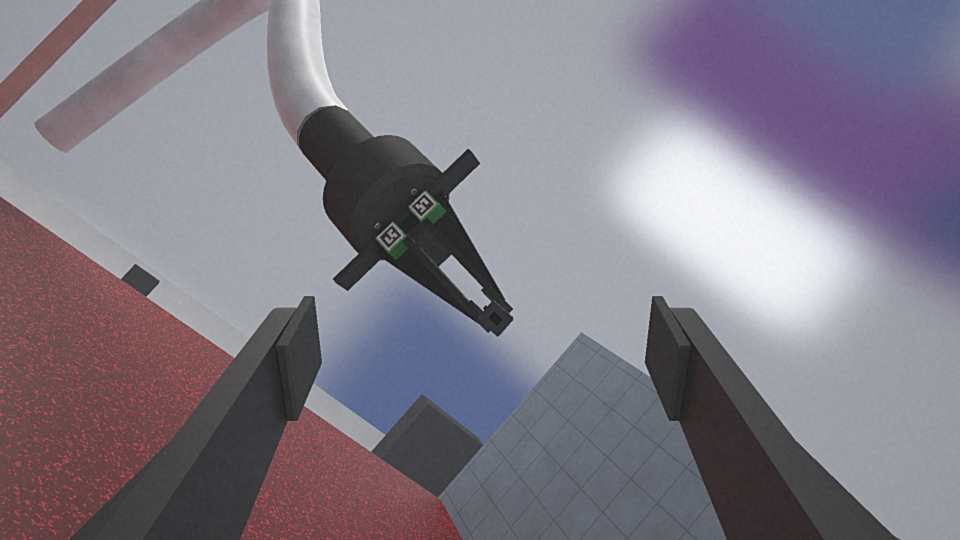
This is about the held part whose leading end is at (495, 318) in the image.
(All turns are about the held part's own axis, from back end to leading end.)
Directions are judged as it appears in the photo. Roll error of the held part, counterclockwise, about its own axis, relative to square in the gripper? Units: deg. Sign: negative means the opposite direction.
5
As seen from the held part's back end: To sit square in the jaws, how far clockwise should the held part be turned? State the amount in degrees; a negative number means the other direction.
-5
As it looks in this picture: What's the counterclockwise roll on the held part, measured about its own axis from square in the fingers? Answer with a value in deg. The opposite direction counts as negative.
5
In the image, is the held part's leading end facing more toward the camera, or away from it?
Toward
